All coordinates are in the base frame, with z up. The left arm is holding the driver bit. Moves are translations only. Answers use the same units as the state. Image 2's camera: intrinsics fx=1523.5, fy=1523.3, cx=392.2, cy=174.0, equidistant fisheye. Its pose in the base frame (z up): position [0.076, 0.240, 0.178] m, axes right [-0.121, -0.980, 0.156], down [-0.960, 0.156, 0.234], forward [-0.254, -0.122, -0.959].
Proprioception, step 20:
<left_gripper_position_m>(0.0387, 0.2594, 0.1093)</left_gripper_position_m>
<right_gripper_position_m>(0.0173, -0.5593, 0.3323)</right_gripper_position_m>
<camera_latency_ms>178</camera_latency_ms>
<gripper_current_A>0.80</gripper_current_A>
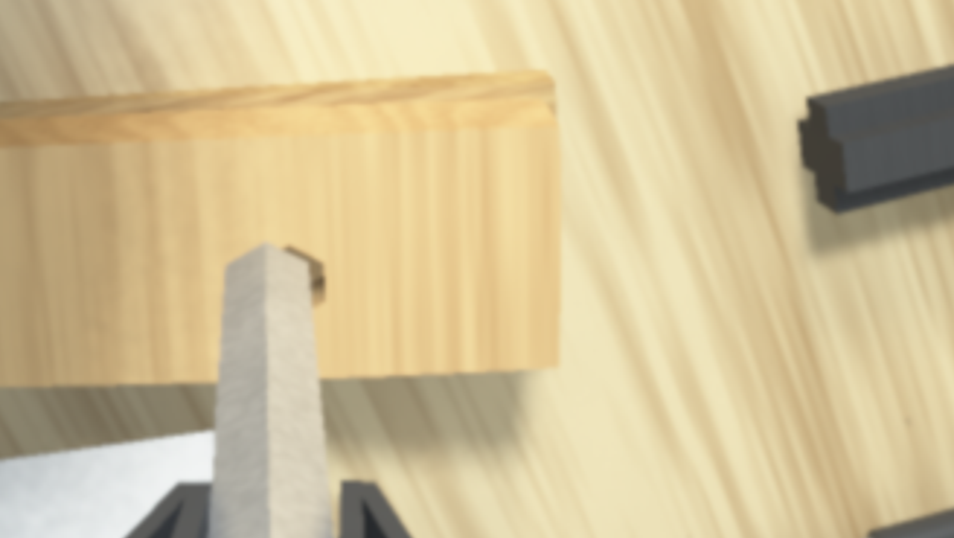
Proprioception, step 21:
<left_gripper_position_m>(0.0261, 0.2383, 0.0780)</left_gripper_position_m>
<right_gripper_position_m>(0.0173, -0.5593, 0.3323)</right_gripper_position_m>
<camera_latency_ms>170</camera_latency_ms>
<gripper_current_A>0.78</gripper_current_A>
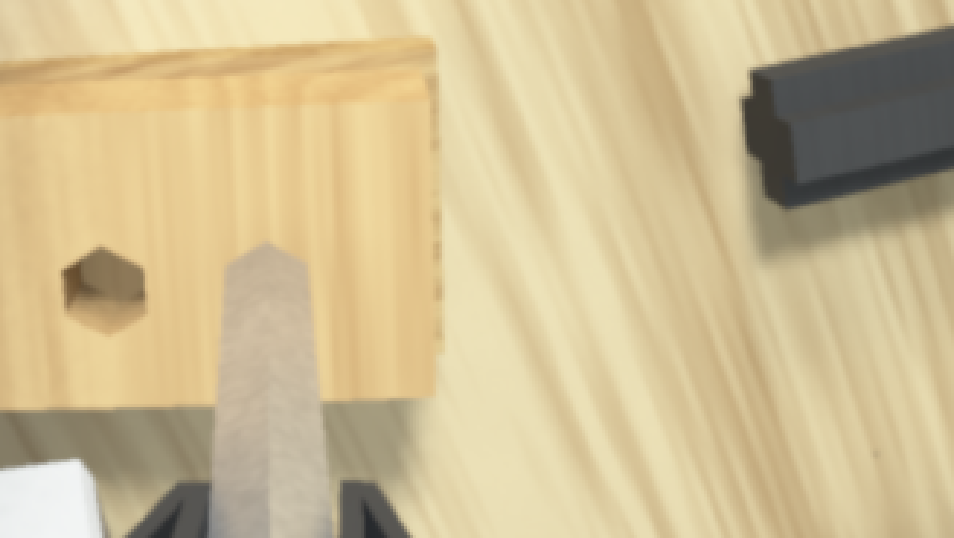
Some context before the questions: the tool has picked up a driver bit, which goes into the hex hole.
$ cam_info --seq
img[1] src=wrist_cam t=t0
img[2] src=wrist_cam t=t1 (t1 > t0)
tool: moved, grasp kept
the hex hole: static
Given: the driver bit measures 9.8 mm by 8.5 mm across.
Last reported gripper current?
0.78 A
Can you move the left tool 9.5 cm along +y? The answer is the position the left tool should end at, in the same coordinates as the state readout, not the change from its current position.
(0.0261, 0.3333, 0.0780)
